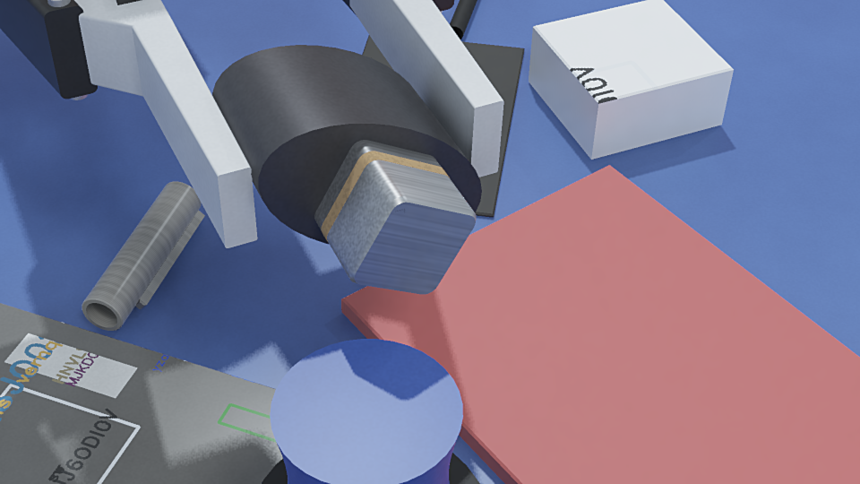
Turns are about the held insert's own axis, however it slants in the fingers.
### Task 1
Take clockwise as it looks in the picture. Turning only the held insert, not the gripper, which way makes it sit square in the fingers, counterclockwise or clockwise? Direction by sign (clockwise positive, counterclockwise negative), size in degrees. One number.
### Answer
-30.6
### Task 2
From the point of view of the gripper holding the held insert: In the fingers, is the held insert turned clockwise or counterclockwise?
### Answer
Counterclockwise
